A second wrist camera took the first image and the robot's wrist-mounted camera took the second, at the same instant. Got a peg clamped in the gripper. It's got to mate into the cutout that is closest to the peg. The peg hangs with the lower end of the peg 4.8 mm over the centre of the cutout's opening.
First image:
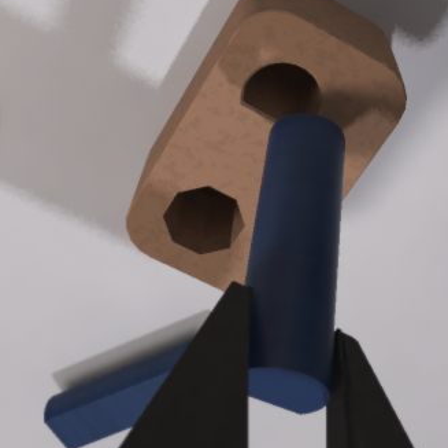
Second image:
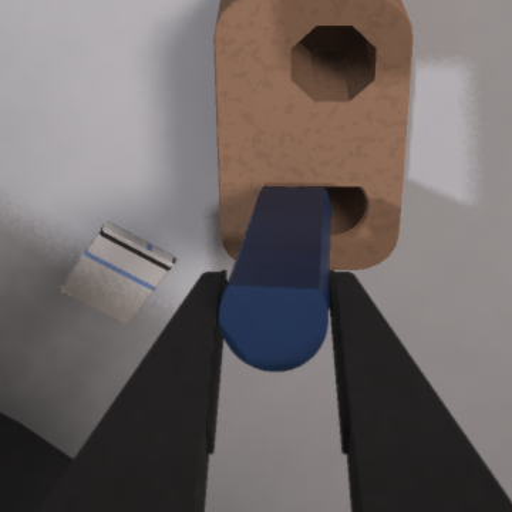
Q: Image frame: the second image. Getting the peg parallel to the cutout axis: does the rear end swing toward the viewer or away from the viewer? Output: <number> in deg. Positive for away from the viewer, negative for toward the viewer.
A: 19.8

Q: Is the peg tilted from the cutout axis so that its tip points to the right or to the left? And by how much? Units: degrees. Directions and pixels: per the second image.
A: 3.0° right

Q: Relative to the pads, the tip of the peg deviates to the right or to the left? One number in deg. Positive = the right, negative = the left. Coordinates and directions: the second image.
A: 4.4

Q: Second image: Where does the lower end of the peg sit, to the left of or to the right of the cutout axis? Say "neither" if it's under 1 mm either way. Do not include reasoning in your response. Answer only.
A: Left

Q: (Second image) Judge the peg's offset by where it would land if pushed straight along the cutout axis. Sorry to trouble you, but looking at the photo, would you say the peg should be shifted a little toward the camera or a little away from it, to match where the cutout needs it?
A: away
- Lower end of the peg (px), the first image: (307, 140)
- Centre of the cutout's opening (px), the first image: (282, 99)
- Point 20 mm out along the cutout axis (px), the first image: (281, 146)
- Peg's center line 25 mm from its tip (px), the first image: (295, 242)
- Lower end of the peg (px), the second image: (293, 208)
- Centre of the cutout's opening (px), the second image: (329, 207)
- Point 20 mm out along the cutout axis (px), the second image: (335, 269)
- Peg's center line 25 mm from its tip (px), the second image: (285, 250)
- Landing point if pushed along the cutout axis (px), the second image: (293, 194)
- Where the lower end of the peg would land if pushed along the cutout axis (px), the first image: (306, 129)

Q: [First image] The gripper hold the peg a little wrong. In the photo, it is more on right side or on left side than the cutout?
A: Right side

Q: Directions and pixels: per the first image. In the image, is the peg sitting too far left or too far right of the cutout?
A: Right

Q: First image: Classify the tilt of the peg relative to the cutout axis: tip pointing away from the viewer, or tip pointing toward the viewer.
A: Toward

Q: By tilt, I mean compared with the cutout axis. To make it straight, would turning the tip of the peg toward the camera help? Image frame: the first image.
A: No
